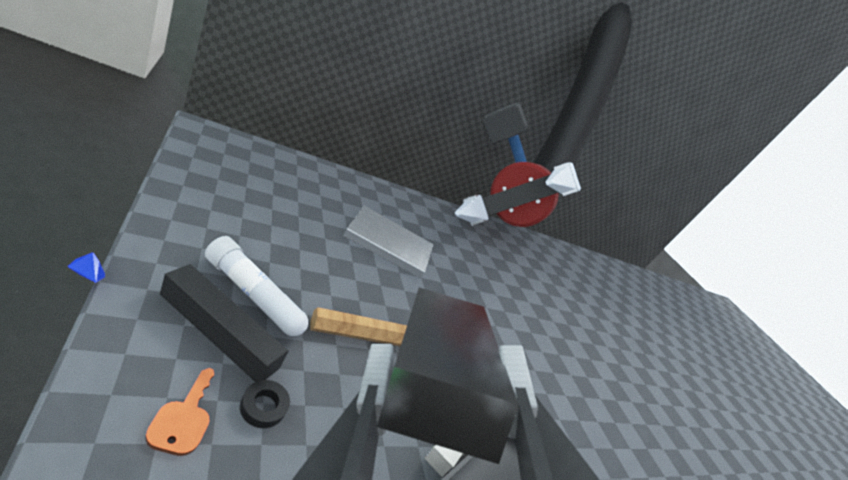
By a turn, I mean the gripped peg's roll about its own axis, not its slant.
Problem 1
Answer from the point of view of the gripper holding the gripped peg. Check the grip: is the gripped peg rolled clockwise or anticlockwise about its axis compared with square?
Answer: clockwise
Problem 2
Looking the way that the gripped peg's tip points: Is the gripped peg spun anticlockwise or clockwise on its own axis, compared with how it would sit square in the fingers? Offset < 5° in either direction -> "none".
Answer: clockwise
